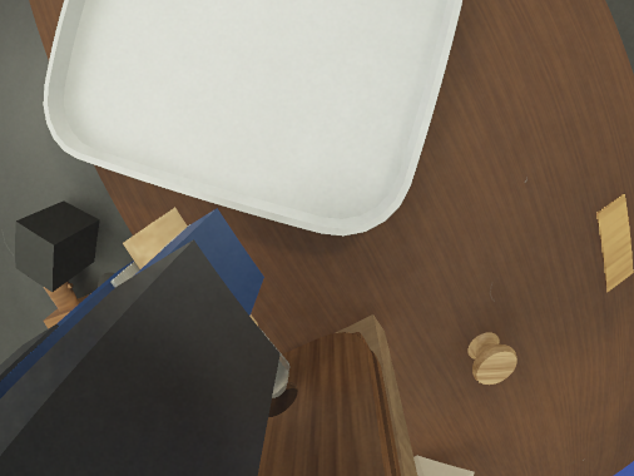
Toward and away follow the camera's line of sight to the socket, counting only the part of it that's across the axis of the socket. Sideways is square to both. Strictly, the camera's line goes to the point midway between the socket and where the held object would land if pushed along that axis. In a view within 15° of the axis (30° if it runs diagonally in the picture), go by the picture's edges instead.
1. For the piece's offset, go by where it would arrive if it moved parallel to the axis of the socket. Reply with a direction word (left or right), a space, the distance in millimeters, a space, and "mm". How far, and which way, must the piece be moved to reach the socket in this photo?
left 2.2 mm
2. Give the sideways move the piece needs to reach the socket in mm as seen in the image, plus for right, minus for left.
-2.2 mm
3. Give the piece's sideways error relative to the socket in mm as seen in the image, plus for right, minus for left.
+2.2 mm
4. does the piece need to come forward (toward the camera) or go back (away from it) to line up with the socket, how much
forward, 4.4 mm
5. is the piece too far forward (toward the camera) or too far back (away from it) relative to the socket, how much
too far back, 4.4 mm
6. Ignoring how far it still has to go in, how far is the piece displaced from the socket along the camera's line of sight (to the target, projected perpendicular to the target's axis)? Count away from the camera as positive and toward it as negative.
+4.4 mm
